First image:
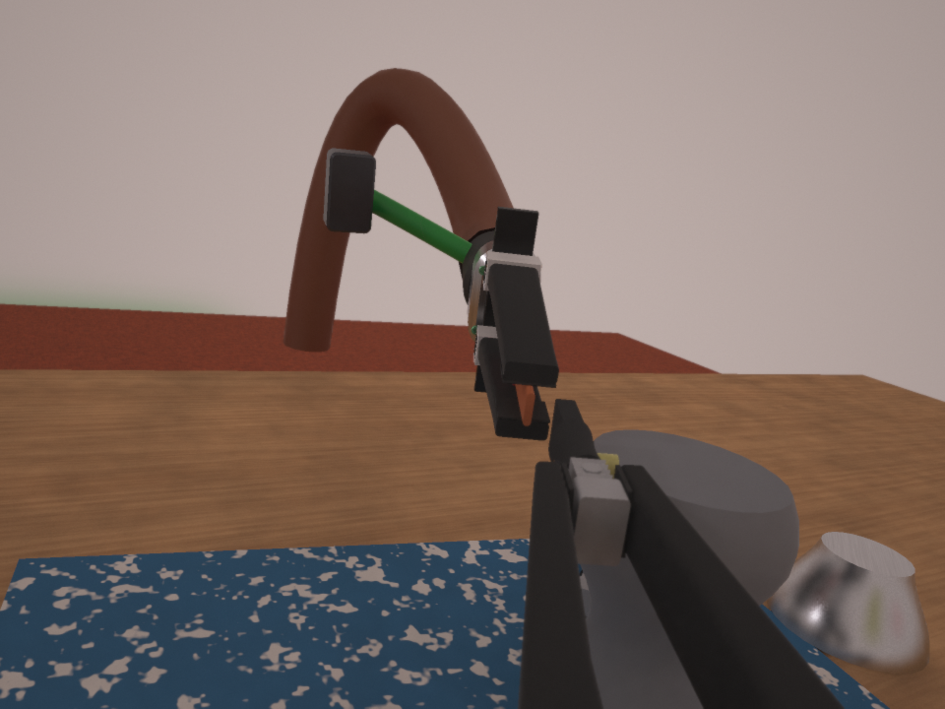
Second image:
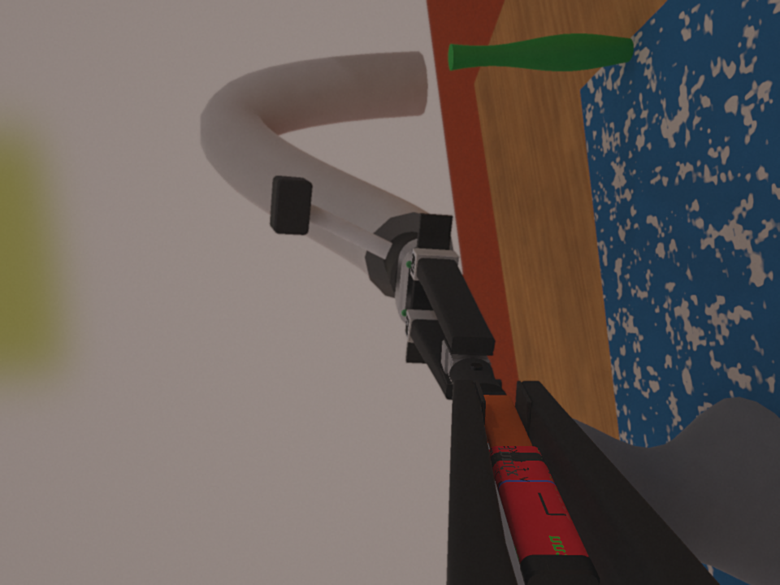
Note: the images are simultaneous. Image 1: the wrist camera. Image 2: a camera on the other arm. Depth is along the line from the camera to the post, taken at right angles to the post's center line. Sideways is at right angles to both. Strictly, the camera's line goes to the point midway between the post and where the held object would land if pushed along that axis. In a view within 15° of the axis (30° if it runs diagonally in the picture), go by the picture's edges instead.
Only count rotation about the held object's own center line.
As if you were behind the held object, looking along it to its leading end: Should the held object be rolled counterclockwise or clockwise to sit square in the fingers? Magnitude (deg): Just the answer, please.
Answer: 3 deg counterclockwise

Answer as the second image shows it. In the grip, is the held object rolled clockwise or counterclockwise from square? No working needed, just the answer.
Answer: Counterclockwise

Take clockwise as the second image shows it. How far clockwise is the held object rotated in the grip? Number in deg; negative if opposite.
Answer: -3

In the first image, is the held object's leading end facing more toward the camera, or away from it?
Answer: Away

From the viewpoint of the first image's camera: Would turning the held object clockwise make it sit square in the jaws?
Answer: No
